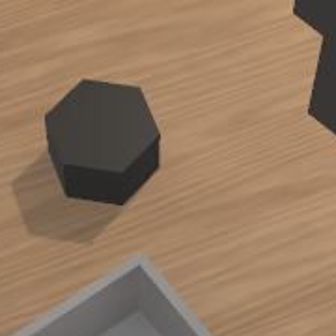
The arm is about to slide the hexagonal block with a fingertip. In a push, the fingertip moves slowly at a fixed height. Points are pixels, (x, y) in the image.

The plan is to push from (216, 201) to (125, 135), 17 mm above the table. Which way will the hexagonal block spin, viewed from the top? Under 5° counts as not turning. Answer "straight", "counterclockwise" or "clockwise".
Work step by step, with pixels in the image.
In the image, it goes mostly left.
The center of mass is at (102, 142).
The push's line passes above the center of mass.
Pushing left, above the center of mass, turns it counterclockwise.
Answer: counterclockwise
